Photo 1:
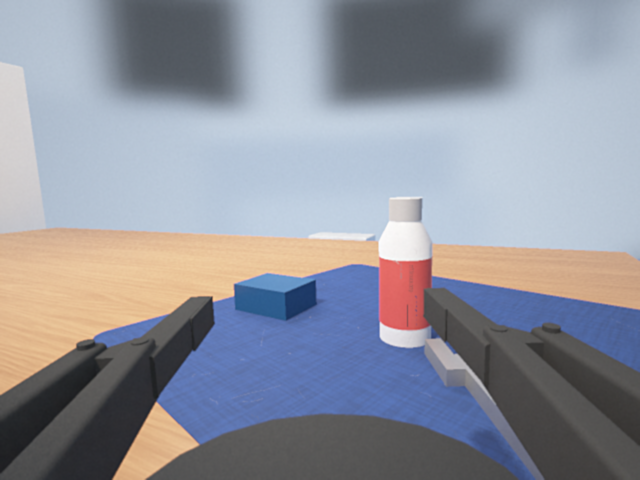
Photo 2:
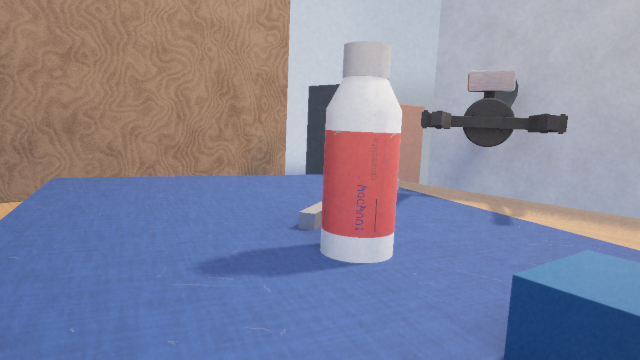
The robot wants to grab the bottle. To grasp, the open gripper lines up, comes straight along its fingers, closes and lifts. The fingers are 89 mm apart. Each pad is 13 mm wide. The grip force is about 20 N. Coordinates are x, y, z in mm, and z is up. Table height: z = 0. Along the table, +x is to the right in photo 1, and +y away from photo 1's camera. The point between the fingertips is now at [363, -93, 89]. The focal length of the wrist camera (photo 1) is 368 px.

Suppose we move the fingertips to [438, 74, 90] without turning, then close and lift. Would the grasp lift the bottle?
Yes.

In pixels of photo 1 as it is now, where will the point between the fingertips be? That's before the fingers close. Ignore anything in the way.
[405, 239]

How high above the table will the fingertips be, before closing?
90 mm

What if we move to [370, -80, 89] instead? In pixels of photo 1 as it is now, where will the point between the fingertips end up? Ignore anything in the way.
[335, 296]

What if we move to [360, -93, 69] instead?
[315, 350]

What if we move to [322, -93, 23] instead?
[234, 448]

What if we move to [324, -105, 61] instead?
[226, 383]
